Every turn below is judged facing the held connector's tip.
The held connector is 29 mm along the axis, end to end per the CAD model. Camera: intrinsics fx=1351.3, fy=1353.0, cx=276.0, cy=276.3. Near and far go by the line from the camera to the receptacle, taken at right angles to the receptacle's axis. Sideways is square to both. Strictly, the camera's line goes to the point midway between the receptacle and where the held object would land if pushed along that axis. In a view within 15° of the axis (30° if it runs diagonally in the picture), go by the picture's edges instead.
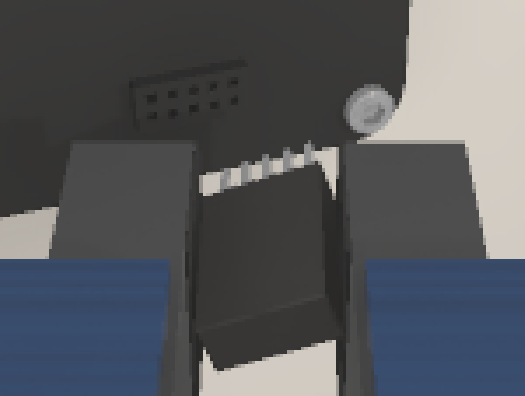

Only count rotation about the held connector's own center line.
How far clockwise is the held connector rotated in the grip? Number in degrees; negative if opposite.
20
